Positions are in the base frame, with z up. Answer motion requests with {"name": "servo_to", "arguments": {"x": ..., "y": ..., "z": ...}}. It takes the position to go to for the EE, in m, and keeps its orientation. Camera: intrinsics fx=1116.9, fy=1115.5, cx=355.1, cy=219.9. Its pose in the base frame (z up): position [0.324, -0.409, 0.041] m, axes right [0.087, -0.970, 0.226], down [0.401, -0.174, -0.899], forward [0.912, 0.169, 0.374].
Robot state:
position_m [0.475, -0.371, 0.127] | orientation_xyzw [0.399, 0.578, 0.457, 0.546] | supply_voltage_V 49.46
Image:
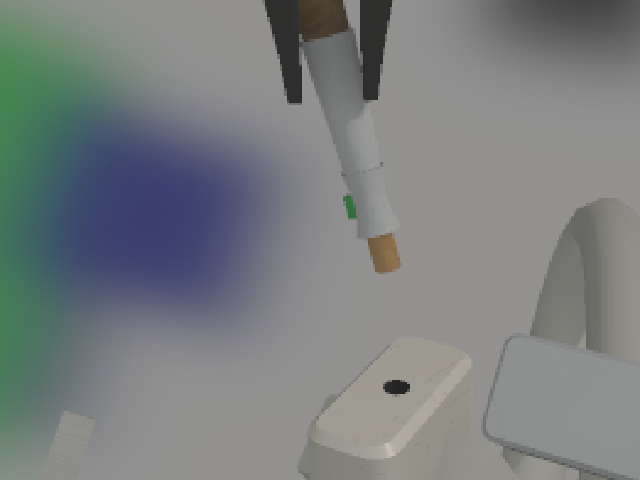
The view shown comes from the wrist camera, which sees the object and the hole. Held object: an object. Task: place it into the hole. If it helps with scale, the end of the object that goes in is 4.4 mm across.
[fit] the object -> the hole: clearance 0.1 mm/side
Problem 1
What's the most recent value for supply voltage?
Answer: 49.46 V
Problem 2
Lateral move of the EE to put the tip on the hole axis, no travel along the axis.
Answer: {"name": "servo_to", "arguments": {"x": 0.473, "y": -0.373, "z": 0.124}}
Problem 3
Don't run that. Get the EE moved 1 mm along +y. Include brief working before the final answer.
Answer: Now at [0.475, -0.371, 0.127]
Move by [0.000, 0.001, 0.000]
x: 0.475 + 0.000 = 0.475
y: -0.371 + 0.001 = -0.370
z: 0.127 + 0.000 = 0.127
=> {"name": "servo_to", "arguments": {"x": 0.475, "y": -0.370, "z": 0.127}}
